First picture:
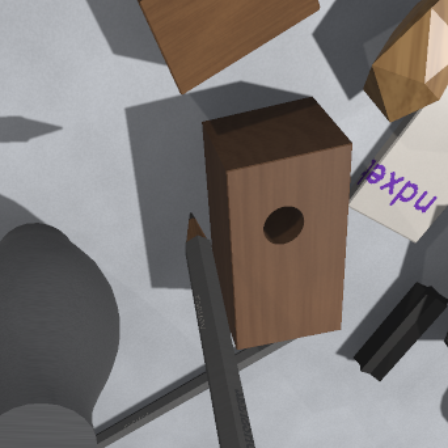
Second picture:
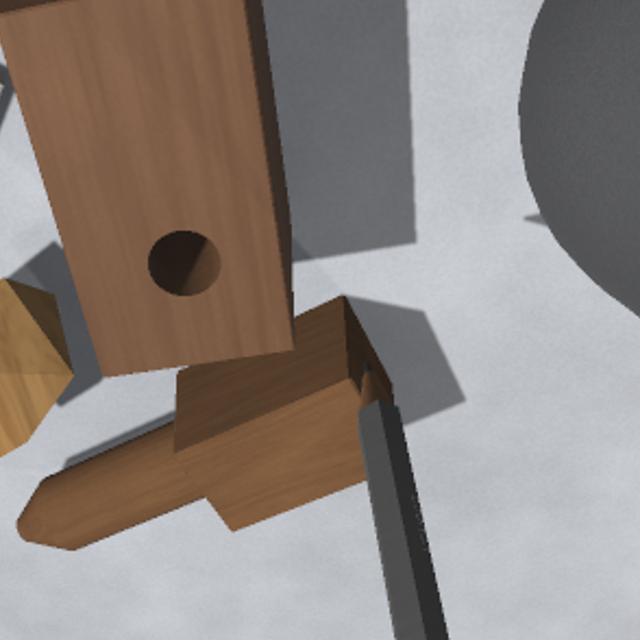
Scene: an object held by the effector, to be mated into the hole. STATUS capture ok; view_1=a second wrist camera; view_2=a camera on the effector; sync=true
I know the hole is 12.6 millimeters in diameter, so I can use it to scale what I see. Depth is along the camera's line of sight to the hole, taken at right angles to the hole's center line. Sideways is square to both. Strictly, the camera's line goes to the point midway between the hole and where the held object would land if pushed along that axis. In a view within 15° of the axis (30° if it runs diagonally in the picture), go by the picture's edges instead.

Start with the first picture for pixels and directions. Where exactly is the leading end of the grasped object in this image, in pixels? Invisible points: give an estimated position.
[191, 213]
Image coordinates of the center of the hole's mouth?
[283, 225]
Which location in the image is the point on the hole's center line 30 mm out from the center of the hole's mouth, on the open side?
[311, 274]
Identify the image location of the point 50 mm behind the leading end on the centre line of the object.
[213, 327]
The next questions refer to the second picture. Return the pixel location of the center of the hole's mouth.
[184, 264]
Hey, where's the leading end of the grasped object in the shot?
[367, 363]
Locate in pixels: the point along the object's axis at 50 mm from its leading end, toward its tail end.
[404, 552]
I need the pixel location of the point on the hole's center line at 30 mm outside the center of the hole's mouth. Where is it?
[178, 380]
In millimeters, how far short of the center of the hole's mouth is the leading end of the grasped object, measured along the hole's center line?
11.9 mm
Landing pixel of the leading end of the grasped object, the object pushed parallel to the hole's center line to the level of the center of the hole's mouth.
[363, 319]
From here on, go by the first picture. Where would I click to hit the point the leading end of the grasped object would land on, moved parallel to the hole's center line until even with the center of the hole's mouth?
[184, 195]
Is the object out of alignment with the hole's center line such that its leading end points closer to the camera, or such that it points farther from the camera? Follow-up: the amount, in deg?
Closer, 4°
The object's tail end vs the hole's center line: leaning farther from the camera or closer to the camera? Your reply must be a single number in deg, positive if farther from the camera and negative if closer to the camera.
4
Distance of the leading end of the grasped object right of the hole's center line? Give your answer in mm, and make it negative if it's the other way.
-22.2
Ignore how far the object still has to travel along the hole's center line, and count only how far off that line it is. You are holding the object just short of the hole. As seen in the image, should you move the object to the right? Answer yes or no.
Yes
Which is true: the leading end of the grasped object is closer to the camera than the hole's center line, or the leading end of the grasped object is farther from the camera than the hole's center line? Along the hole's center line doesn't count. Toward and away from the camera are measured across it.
Closer
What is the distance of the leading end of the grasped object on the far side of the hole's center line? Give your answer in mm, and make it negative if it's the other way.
-25.3
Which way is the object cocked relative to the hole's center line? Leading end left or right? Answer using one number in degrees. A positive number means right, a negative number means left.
5
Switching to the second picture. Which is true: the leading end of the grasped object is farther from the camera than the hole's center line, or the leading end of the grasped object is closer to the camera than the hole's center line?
Farther
